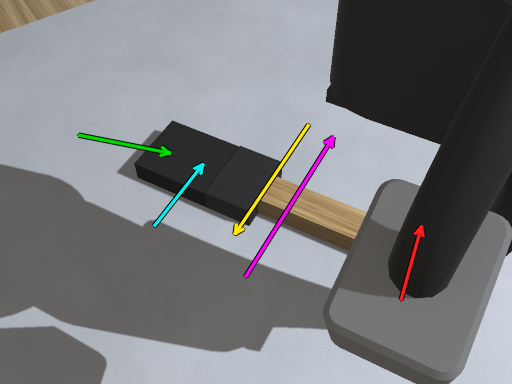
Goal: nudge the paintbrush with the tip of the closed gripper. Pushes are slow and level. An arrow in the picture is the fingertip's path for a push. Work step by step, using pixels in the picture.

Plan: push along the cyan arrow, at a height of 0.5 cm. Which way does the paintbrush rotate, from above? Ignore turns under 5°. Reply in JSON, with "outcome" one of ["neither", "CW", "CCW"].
Center of mass: (268, 194)
Path: (154, 225) to (202, 164)
Looking along the push, its line passes 4.2 cm left of the center of mass.
Pushing on the left turns it clockwise.
Answer: {"outcome": "CW"}
